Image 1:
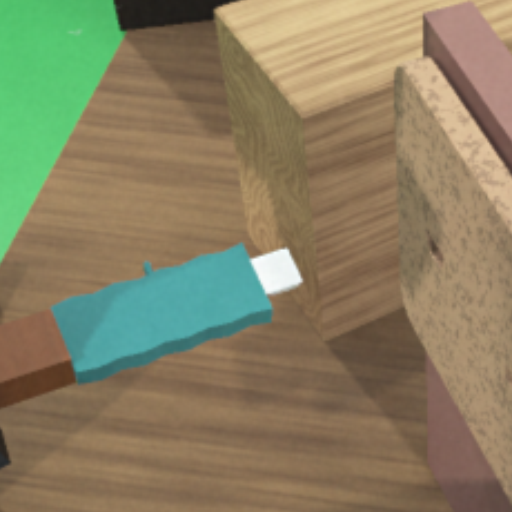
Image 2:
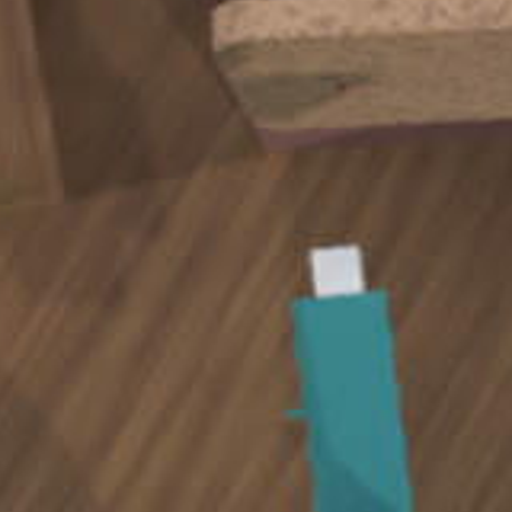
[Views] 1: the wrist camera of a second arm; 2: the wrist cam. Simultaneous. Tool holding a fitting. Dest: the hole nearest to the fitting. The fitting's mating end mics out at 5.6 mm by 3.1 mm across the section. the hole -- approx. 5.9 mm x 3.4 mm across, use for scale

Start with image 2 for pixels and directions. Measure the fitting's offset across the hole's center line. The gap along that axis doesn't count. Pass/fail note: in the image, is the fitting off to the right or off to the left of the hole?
Off to the left
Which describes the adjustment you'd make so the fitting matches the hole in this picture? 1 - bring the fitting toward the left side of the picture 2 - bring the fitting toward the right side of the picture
2
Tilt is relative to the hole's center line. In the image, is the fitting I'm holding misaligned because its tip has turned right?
No
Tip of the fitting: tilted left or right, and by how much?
Left by 3.4°
